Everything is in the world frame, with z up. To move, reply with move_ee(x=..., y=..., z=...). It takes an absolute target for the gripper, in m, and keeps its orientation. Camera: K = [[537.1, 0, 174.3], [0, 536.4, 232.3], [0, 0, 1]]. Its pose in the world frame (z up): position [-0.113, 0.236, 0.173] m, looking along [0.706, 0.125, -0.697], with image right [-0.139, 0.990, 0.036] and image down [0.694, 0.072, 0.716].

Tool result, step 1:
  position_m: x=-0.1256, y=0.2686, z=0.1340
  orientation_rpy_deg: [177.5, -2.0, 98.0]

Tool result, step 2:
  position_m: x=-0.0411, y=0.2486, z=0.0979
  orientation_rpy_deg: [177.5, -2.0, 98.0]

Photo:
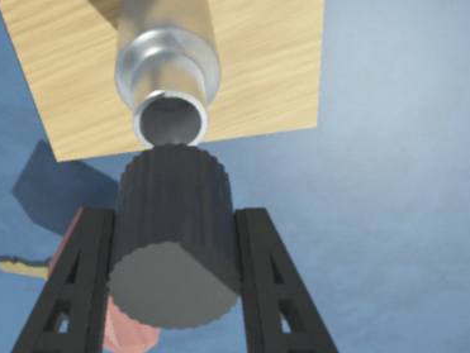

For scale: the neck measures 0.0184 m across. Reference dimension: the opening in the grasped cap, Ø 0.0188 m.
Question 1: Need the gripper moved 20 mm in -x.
move_ee(x=-0.0611, y=0.2486, z=0.0979)
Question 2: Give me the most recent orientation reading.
[177.5, -2.0, 98.0]
